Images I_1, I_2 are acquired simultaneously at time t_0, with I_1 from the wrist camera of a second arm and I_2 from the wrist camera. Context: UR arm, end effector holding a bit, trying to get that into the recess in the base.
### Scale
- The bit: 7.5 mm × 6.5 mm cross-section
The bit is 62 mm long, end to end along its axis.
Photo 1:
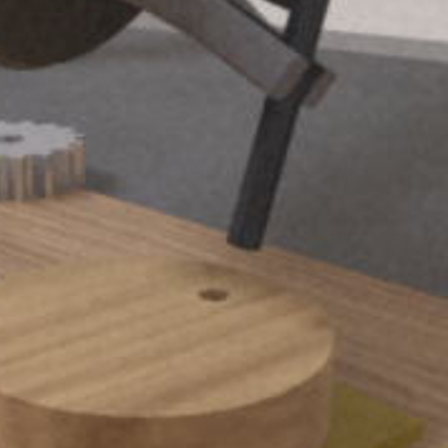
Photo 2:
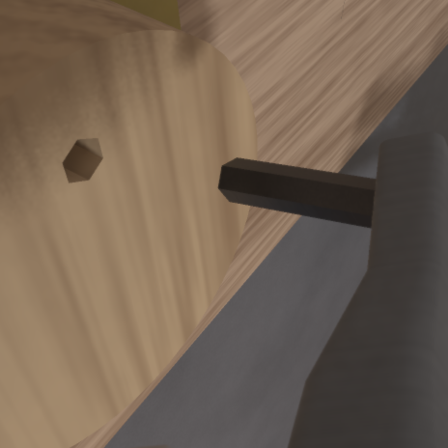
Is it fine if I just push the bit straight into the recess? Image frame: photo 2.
No. Tilt the bit's rear end 12° down in the image and 14° away from the camera, pivoting on its tip. Twist it 18° clockwise, as seen from its rear end. Shift the bit 7.4 mm down in the image and 12.8 mm toward the camera. Then slide it straight in.
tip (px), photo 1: (242, 248)
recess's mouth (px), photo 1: (214, 295)
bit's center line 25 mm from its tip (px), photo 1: (274, 133)
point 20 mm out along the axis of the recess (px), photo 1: (216, 212)
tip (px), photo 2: (230, 179)
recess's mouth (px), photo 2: (83, 160)
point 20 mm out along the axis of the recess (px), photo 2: (190, 212)
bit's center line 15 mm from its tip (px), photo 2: (304, 191)
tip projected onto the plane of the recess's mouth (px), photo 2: (151, 141)
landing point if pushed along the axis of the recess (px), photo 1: (239, 319)
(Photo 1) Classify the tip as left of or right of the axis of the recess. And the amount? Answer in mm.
5.7 mm right
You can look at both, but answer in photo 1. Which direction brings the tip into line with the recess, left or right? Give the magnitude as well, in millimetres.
5.7 mm left
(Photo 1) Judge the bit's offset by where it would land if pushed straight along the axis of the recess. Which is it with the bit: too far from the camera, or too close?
Too close to the camera, 13.7 mm.
